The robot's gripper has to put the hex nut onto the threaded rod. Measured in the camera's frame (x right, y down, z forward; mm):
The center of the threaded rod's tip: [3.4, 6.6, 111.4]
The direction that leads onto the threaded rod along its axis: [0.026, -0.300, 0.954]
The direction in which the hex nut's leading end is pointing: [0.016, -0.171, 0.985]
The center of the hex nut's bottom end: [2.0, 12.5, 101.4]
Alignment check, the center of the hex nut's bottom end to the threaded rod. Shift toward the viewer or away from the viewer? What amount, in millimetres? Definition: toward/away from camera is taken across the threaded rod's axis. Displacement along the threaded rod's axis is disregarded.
toward, 2.6 mm
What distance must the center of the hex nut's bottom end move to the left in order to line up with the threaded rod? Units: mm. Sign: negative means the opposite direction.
-1.1
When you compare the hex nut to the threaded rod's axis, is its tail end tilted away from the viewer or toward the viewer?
toward
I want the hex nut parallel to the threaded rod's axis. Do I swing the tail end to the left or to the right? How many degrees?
left, 1°
